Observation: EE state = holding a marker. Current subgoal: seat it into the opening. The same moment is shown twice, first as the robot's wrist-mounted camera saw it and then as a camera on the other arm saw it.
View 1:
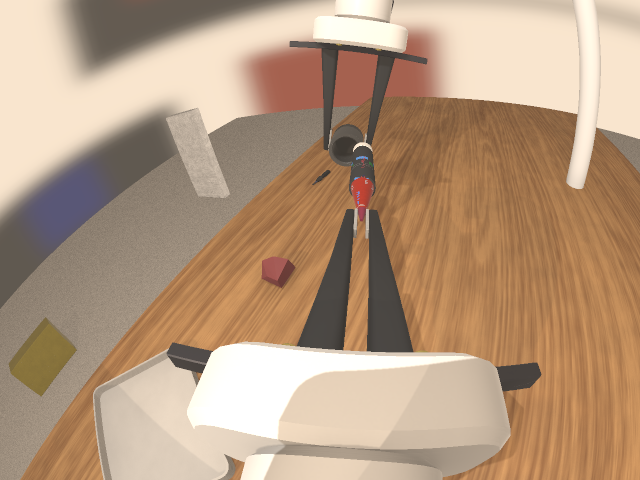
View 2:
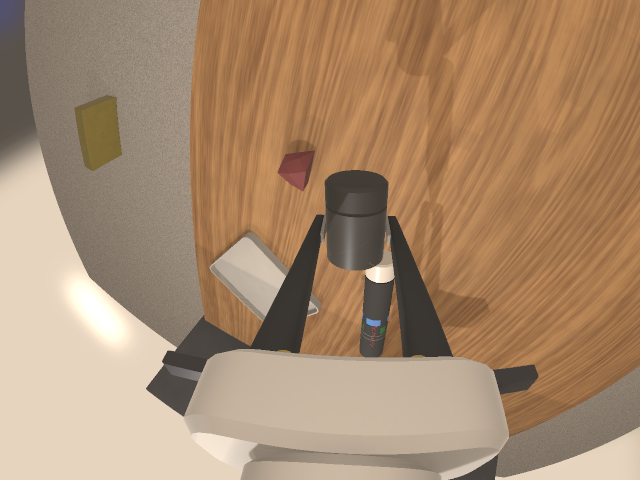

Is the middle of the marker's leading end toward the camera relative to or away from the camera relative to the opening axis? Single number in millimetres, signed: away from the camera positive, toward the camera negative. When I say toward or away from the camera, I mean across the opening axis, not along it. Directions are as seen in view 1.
-1.1
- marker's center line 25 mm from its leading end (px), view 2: (378, 289)
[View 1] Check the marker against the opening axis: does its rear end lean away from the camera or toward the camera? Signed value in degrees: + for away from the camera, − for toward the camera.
0
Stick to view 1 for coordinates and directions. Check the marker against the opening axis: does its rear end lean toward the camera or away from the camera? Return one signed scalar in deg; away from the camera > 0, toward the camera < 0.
0
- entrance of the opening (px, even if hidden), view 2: (355, 253)
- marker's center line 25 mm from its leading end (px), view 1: (362, 159)
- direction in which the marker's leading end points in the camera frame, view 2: [-0.04, -0.86, -0.51]
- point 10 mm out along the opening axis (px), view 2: (354, 267)
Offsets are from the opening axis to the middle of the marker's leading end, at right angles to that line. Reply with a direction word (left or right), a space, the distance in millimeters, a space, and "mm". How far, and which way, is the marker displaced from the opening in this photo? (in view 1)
right 16.1 mm
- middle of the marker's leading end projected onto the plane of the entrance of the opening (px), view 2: (381, 256)
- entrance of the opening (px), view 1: (346, 150)
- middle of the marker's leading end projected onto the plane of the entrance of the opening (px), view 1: (362, 151)
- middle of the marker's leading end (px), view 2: (381, 257)
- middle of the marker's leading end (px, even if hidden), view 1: (362, 151)
